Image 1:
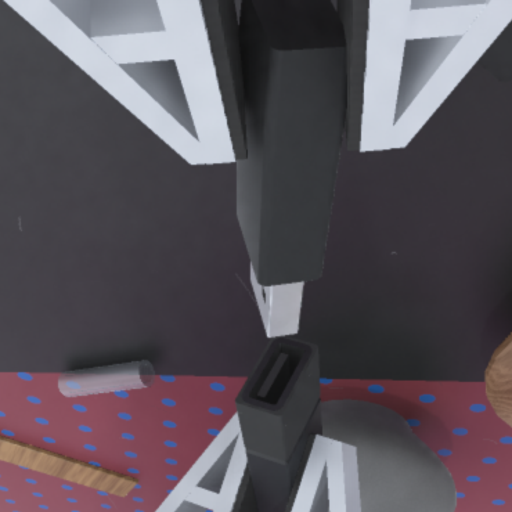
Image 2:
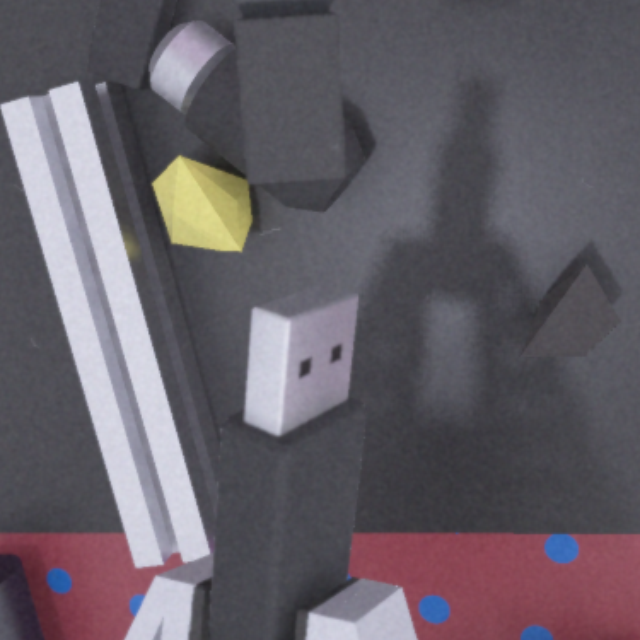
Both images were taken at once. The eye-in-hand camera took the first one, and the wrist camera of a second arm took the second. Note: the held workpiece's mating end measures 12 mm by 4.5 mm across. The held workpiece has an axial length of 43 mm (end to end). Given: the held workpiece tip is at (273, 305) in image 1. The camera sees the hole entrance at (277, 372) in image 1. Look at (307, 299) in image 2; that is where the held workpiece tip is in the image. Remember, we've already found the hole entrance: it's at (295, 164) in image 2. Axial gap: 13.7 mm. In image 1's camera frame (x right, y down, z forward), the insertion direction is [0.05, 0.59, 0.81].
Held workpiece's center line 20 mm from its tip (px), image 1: (281, 198)
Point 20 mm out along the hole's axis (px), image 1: (266, 281)
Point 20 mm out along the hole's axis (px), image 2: (309, 366)
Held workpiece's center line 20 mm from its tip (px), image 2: (291, 480)
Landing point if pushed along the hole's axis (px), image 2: (298, 160)
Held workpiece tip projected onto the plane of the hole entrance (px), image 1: (280, 365)

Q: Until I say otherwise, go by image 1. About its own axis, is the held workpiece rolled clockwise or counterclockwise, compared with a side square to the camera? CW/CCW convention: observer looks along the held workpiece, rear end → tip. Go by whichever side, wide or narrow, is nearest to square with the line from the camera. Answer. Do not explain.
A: Counterclockwise

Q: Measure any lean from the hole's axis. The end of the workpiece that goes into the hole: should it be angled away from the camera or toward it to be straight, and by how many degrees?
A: Toward the camera, 4.3°

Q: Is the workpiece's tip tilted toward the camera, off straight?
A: No.

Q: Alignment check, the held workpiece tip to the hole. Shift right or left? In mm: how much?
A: 0.6 mm left

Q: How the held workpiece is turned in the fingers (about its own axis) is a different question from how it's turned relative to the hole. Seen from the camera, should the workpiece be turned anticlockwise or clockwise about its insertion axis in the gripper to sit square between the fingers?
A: Clockwise

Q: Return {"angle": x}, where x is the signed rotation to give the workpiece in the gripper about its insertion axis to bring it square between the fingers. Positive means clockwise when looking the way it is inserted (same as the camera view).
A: {"angle": 11.7}

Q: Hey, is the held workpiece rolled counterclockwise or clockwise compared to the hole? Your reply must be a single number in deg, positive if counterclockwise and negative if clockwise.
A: 37.6

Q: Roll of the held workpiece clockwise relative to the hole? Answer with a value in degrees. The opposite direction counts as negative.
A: -37.6

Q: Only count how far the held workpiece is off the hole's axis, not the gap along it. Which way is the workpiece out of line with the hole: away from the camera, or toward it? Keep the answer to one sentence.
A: It is out of line away from the camera.

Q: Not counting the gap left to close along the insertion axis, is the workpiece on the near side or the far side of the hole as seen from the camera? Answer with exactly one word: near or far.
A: far

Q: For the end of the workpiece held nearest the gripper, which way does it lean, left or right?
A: right

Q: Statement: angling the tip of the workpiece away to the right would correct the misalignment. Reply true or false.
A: true

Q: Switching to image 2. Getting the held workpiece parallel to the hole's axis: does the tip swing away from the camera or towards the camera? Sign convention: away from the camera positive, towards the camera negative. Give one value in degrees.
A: -0.2

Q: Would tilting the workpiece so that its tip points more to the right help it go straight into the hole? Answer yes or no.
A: no

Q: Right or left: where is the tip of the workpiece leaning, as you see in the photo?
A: right

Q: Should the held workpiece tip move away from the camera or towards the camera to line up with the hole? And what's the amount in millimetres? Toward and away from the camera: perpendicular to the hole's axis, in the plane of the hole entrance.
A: 1.7 mm towards

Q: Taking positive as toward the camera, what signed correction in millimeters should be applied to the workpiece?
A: +1.7 mm
